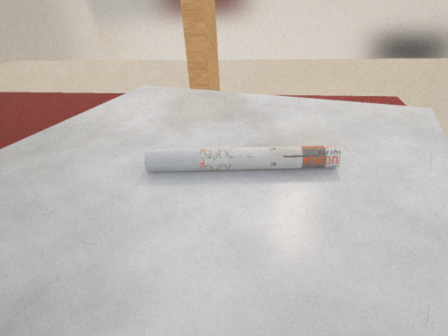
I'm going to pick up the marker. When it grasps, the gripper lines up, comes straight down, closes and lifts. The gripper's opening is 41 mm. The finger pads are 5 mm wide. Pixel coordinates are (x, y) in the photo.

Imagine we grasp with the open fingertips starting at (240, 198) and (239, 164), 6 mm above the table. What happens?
A finger hits the marker on the way in.
